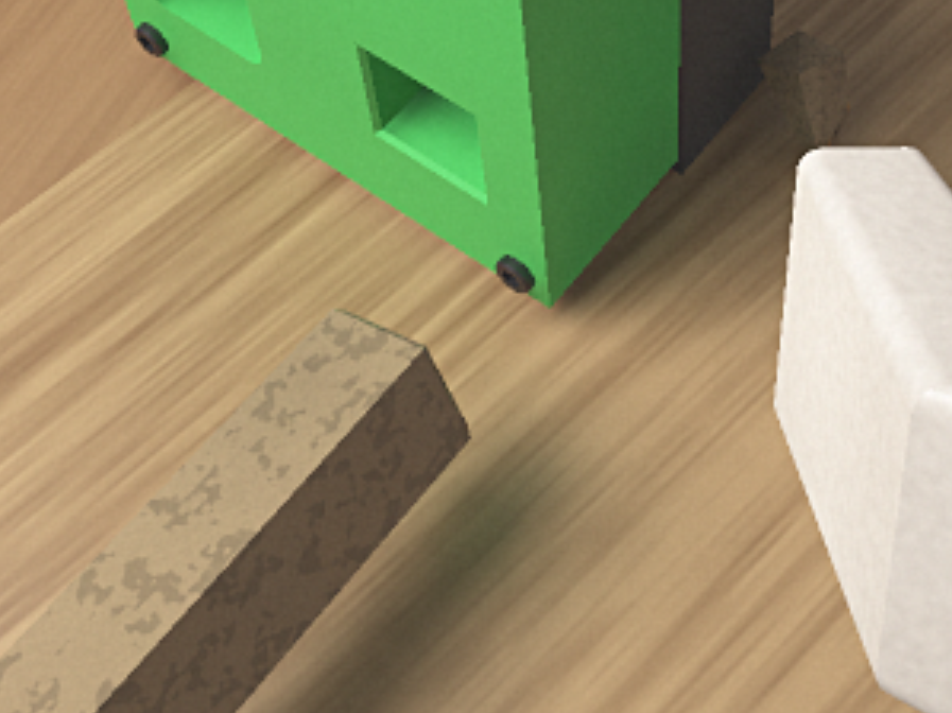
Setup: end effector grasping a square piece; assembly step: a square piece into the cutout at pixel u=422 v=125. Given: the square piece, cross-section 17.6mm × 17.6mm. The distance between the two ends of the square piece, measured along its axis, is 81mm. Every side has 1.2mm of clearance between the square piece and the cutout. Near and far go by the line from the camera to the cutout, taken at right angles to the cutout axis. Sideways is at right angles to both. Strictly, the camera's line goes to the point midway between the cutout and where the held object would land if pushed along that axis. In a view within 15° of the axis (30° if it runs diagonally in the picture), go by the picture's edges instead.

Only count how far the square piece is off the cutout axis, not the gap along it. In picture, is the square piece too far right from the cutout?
Yes
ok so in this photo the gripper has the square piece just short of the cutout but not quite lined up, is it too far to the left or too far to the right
too far to the right
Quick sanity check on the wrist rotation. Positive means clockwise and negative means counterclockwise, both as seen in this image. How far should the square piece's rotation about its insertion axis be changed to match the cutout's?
21.1°
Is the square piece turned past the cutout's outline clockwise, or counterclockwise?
counterclockwise
